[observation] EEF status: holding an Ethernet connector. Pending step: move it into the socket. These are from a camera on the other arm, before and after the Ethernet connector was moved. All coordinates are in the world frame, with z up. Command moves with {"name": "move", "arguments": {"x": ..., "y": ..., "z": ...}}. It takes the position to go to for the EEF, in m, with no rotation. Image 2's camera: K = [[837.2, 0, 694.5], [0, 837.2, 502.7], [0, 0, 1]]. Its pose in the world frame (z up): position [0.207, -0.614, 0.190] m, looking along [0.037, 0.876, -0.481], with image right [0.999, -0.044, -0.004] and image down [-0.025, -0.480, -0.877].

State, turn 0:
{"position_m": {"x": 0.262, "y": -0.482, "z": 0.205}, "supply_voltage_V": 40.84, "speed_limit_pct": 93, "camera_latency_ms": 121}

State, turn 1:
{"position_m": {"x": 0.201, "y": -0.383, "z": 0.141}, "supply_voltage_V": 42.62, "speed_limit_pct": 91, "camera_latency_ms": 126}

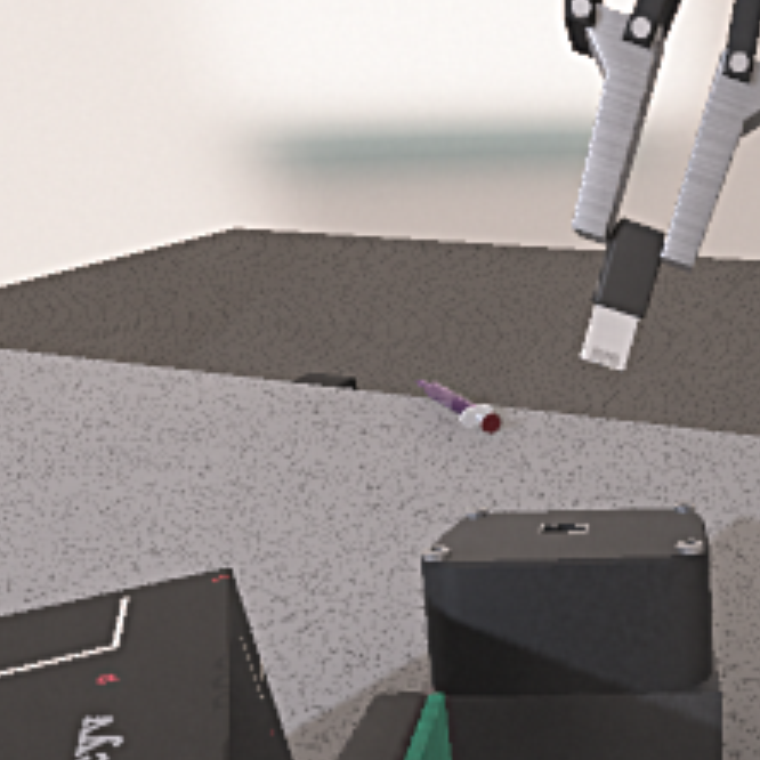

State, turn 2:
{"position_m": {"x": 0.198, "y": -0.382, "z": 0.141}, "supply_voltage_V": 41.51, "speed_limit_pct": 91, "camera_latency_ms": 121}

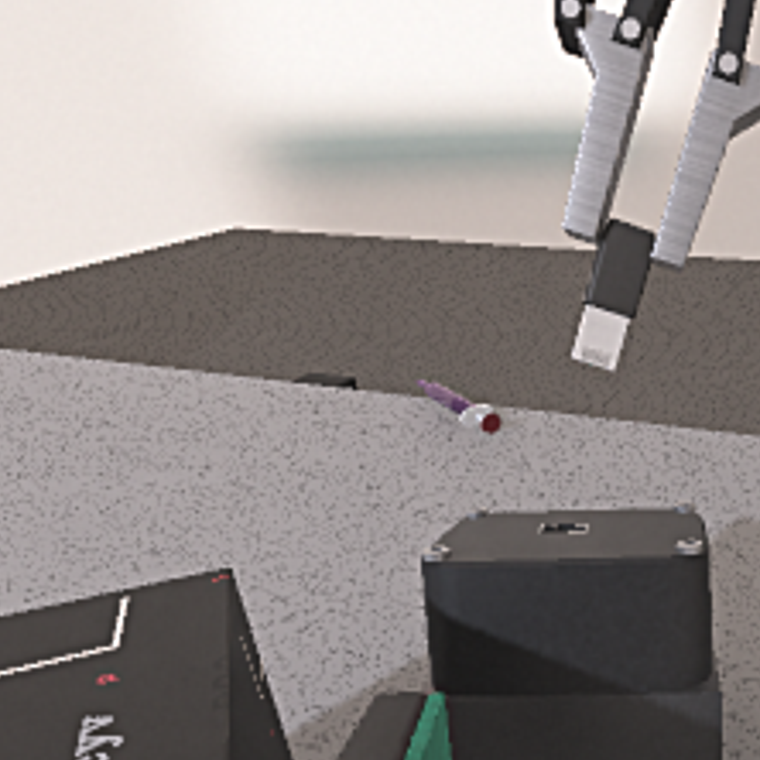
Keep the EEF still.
{"name": "move", "arguments": {"x": 0.198, "y": -0.382, "z": 0.141}}
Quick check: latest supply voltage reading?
41.51 V
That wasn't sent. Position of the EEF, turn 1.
{"x": 0.201, "y": -0.383, "z": 0.141}
